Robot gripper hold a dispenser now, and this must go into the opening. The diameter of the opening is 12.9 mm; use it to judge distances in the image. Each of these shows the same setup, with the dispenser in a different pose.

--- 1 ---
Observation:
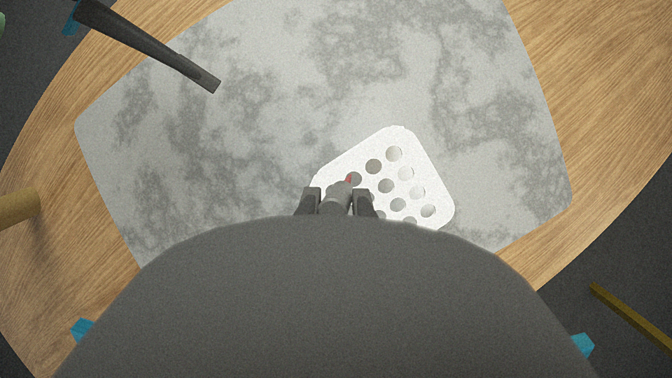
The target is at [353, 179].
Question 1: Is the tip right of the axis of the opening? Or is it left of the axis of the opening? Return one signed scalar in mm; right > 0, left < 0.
-2.6
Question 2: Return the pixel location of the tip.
[350, 174]
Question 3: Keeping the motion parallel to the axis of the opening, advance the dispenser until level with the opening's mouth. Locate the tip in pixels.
[350, 173]

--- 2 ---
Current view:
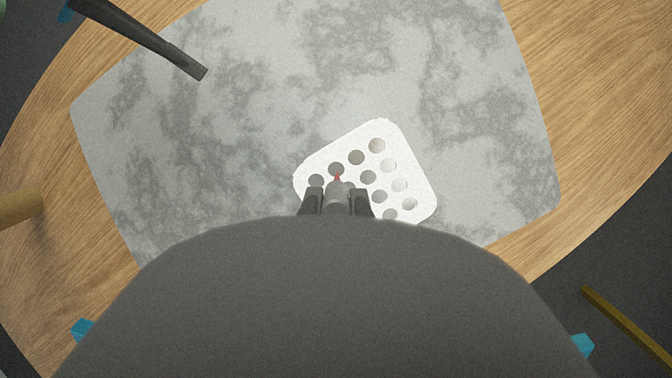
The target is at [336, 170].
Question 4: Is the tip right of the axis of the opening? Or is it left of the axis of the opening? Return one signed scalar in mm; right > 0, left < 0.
0.9
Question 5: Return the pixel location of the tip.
[337, 173]
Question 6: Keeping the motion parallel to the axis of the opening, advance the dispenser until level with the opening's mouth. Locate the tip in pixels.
[337, 170]

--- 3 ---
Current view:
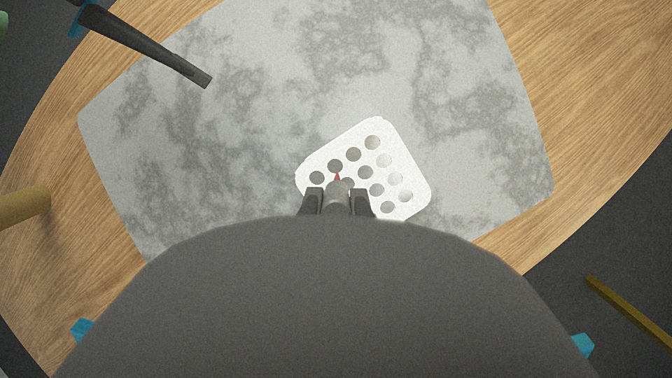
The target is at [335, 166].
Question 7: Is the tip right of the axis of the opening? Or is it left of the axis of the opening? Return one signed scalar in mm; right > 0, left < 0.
2.0
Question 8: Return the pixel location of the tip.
[337, 172]
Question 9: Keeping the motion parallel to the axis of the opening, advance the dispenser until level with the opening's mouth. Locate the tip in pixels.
[337, 166]

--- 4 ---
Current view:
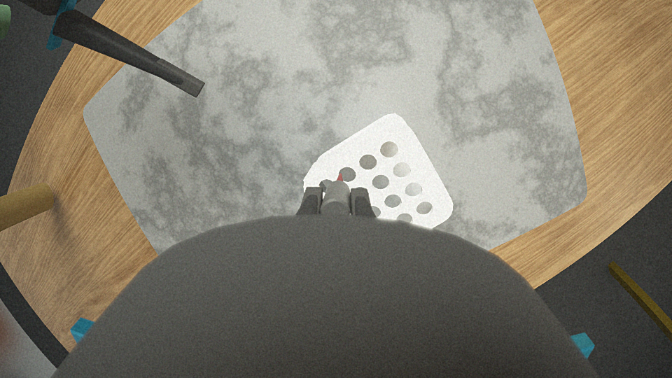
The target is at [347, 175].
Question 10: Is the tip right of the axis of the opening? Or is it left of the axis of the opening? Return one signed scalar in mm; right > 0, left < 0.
-4.8
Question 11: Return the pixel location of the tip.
[340, 174]
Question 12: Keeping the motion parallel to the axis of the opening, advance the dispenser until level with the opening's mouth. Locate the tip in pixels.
[340, 173]

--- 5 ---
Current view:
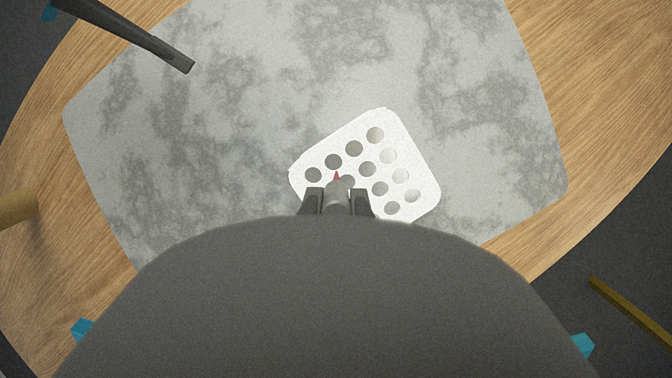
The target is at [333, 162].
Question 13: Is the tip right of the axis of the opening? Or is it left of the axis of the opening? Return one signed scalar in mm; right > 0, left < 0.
2.2
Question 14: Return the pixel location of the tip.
[336, 171]
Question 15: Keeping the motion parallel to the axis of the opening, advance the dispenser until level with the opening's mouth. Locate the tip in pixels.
[336, 171]

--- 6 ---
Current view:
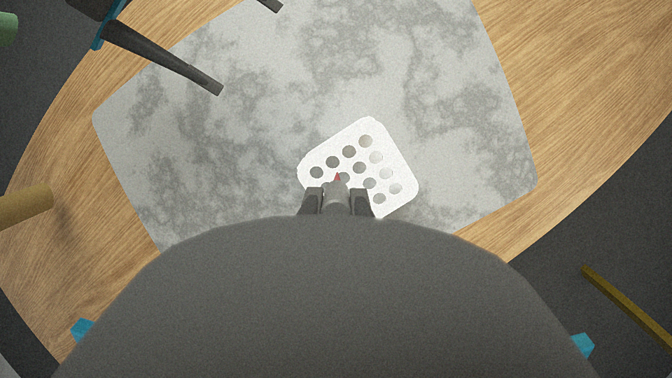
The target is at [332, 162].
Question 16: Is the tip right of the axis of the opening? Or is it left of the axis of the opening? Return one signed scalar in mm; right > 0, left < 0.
4.7
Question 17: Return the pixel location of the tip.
[337, 173]
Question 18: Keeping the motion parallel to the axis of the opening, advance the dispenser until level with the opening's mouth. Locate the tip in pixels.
[337, 157]

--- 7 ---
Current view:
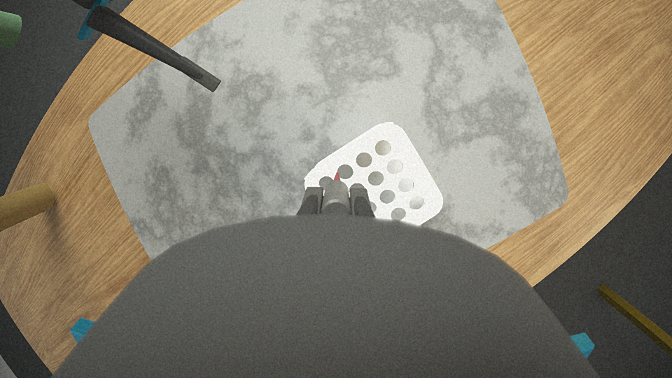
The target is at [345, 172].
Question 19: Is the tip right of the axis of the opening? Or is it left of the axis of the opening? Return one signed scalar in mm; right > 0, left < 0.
-5.0
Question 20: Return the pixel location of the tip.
[337, 173]
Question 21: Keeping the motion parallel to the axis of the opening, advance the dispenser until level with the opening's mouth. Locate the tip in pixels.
[338, 168]

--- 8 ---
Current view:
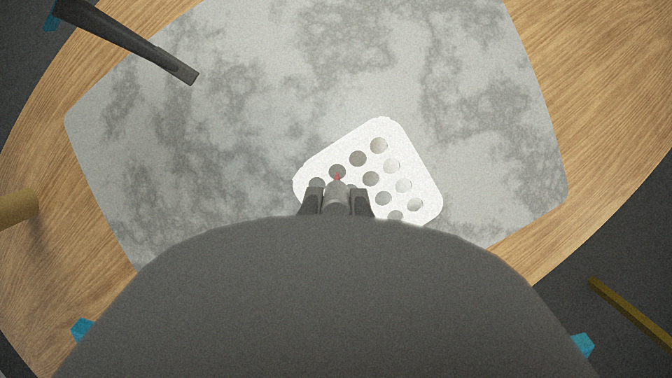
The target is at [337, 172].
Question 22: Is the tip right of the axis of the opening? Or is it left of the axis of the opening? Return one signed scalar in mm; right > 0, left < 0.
0.0
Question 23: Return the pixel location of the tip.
[337, 173]
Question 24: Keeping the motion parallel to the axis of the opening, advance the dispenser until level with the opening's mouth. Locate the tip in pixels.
[337, 172]
